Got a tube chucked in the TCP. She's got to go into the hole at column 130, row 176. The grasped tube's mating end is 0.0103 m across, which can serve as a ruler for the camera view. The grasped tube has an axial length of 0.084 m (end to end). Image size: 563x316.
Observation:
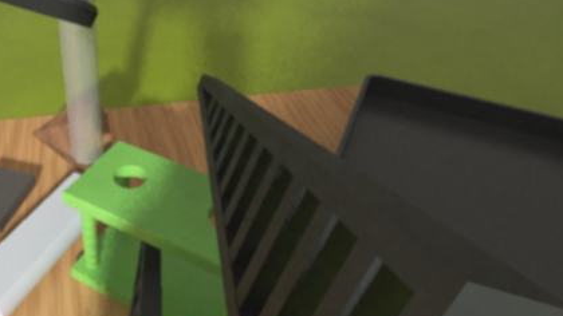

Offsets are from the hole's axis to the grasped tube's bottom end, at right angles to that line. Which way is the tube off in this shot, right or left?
It's off to the left.
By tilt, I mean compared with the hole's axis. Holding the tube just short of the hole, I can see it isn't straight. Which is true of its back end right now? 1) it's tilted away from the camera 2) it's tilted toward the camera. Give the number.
2
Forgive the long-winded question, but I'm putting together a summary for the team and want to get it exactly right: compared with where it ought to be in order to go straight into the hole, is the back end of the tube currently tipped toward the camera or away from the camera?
Toward
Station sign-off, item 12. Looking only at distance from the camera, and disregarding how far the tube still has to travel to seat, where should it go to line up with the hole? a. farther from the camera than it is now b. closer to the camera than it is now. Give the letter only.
b
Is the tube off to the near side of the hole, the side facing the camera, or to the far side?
far
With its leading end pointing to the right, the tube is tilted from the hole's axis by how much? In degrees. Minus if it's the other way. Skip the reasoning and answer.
0
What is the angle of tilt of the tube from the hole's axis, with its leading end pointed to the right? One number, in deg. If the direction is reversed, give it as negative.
0
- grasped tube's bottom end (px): (87, 155)
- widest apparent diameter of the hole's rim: 35 px
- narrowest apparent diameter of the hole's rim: 23 px
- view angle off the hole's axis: 49 deg
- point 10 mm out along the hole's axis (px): (129, 153)
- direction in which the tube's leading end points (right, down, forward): [-0.03, 0.82, 0.56]
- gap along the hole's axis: 7.7 mm
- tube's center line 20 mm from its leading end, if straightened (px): (83, 105)
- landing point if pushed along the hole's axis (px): (89, 172)
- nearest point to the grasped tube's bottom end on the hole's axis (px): (130, 159)
